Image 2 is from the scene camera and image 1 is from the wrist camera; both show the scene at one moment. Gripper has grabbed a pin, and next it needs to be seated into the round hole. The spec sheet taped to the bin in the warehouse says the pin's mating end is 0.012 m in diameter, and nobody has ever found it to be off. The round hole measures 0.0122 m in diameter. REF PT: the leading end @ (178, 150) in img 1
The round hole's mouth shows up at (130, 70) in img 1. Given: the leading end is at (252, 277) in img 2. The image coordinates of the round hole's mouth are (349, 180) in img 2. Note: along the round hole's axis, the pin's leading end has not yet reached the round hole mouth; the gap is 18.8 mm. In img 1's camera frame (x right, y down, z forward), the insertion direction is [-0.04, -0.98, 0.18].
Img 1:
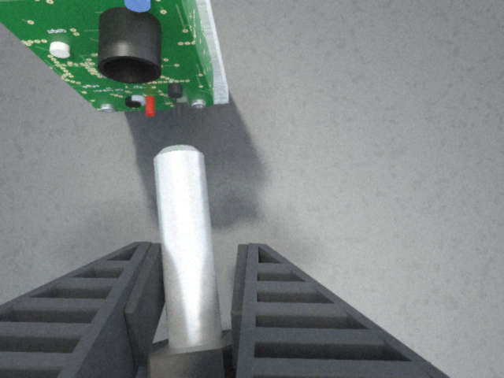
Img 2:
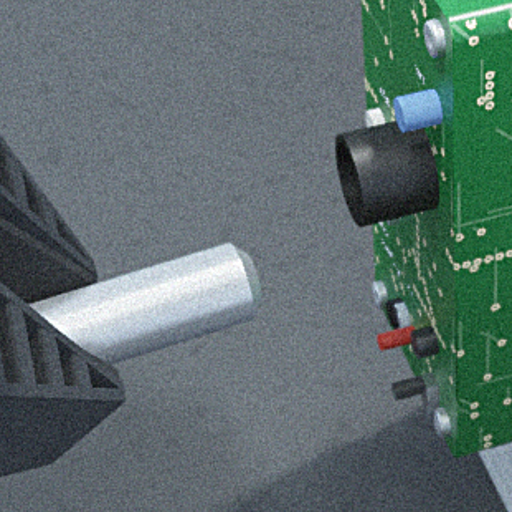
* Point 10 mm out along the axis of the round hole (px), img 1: (129, 110)
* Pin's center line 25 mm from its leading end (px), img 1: (187, 253)
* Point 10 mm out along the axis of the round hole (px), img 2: (286, 196)
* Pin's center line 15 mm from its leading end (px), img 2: (156, 307)
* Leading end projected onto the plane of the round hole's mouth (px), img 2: (371, 247)
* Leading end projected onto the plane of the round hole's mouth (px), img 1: (177, 77)
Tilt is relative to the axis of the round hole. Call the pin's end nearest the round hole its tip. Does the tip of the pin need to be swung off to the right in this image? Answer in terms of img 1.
Yes.
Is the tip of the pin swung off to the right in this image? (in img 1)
No.
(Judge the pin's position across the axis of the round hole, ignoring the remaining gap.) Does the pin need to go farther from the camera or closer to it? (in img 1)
Closer to the camera, by 2.1 mm.
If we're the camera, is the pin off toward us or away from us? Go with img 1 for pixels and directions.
away from us
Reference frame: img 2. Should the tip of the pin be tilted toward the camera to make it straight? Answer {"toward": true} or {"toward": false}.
{"toward": true}
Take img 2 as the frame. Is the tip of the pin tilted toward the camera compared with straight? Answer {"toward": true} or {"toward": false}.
{"toward": false}
